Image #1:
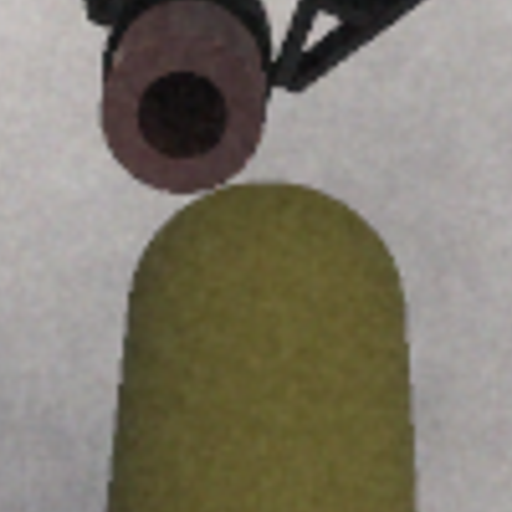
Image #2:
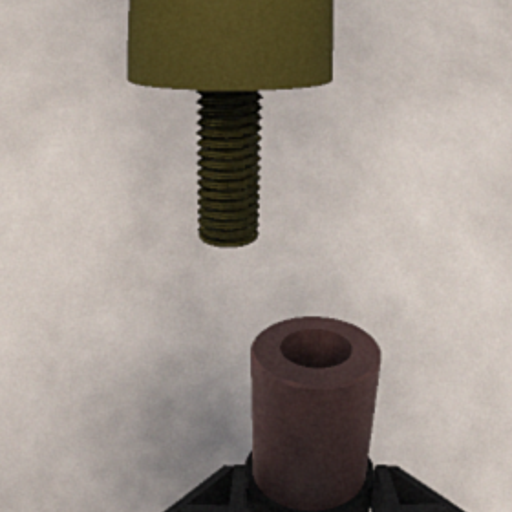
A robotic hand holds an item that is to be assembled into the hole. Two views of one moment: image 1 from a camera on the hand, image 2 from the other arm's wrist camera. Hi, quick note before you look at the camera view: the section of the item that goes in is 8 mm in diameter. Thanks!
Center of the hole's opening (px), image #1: [182, 115]
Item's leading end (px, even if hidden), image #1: [267, 245]
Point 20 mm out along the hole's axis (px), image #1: [176, 166]
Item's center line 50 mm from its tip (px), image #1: [263, 453]
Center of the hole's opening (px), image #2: [316, 347]
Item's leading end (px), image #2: [228, 236]
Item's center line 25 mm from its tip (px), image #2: [230, 40]
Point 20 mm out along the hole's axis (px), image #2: [322, 200]
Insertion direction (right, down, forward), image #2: [-0.01, 0.84, 0.54]
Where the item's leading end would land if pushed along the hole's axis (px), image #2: [231, 322]
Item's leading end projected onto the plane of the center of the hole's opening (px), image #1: [265, 207]
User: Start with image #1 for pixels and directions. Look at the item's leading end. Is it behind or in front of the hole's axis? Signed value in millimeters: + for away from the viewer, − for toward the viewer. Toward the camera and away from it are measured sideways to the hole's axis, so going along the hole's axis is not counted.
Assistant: 9.7
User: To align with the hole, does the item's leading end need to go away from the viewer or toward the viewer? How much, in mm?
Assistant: Toward, 9.7 mm
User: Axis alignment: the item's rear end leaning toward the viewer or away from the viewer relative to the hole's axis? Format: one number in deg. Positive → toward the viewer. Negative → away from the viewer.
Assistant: 1
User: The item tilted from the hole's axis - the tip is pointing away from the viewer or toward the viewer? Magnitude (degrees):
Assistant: Away, 1°
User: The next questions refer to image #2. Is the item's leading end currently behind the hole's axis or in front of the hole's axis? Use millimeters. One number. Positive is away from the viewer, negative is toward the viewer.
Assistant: 6.5
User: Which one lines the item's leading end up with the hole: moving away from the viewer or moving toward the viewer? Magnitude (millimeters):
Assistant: Toward, 6.5 mm
